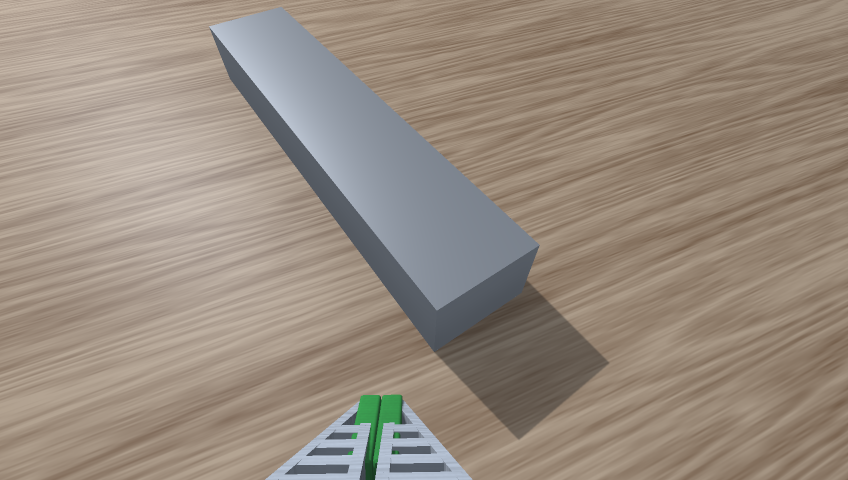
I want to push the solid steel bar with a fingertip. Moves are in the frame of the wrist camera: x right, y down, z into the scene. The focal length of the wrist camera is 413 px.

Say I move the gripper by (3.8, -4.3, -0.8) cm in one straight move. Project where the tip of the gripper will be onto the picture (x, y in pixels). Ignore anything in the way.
(534, 259)

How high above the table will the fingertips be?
5.9 cm

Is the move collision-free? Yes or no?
Yes

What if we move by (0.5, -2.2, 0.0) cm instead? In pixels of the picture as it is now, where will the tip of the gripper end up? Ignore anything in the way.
(402, 334)
